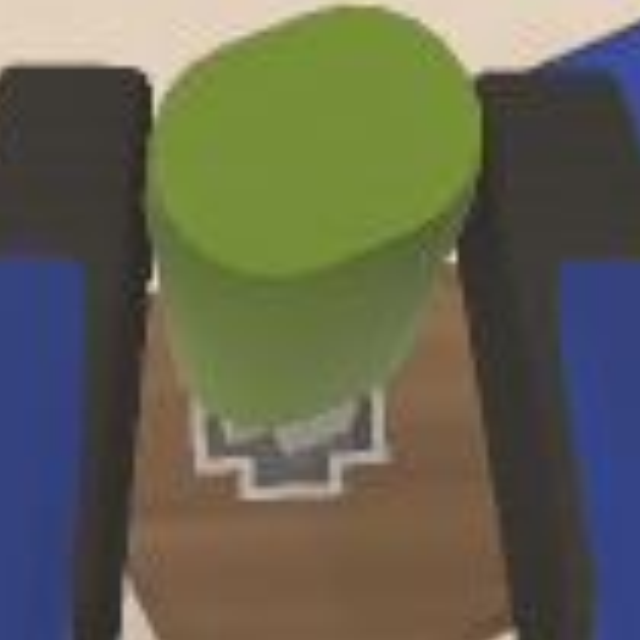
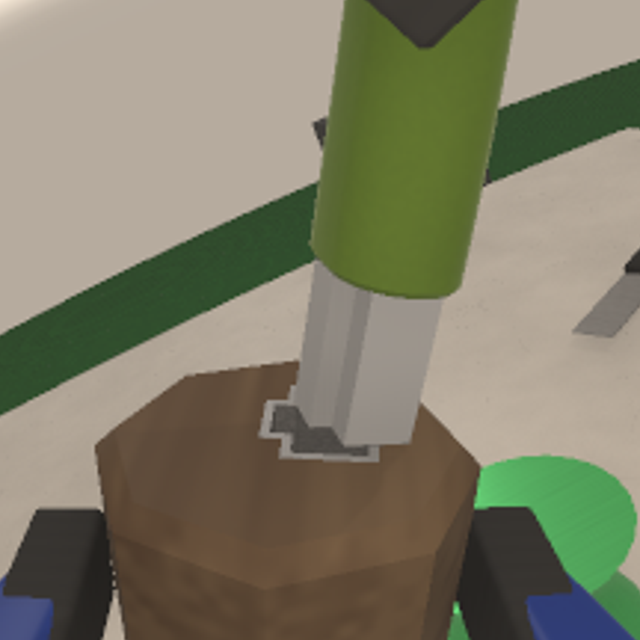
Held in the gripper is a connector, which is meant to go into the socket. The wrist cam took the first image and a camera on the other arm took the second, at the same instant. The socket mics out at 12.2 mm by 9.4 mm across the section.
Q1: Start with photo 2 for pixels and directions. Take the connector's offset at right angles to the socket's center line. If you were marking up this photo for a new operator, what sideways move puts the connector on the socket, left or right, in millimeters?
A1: Left, 2.2 mm
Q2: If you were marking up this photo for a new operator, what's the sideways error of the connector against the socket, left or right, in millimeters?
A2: Right, 2.2 mm
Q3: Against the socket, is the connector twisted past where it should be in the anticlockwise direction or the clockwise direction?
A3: anticlockwise
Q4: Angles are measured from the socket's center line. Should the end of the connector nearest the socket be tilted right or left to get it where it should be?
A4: right
